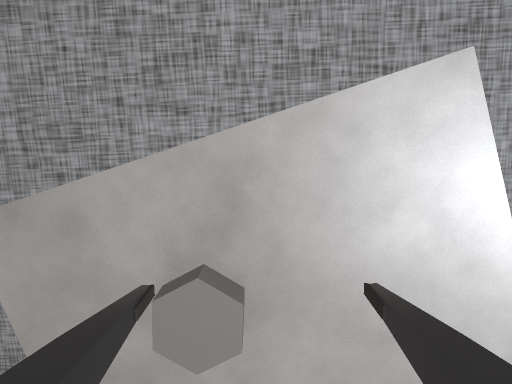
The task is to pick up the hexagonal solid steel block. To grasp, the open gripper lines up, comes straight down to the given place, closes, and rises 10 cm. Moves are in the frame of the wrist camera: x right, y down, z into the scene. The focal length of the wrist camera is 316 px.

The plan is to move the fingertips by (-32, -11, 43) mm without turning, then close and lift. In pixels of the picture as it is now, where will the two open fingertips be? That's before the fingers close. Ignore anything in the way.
(121, 244) and (277, 243)

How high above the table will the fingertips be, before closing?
6 mm

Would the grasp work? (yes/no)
no

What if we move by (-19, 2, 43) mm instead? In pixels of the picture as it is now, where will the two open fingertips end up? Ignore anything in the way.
(145, 269) and (301, 268)

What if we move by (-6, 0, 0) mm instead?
(139, 290) and (348, 288)

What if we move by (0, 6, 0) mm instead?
(154, 305) and (363, 303)
